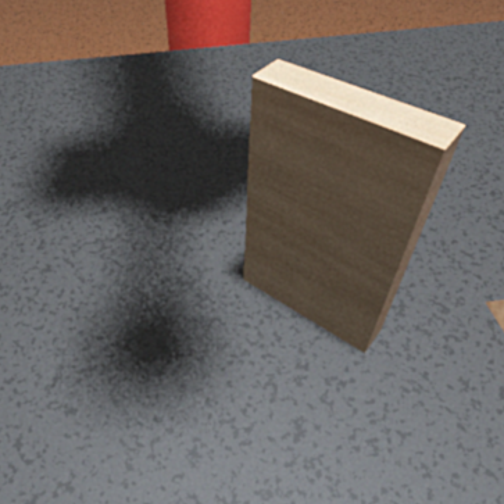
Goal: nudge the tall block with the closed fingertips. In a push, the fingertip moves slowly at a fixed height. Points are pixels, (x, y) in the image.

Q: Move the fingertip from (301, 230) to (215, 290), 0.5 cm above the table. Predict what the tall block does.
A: It slides, and turns counterclockwise by about 45° (seen from above).
